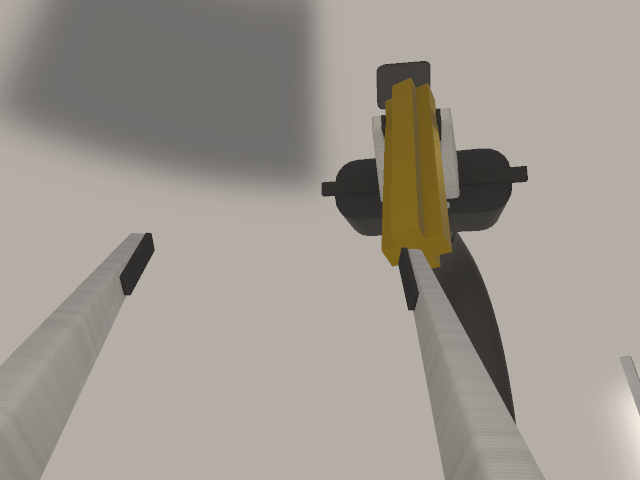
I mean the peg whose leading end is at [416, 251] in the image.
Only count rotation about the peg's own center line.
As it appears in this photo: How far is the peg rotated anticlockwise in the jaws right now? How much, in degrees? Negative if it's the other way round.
17
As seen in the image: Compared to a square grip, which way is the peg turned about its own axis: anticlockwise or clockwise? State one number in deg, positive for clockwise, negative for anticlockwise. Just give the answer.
-17
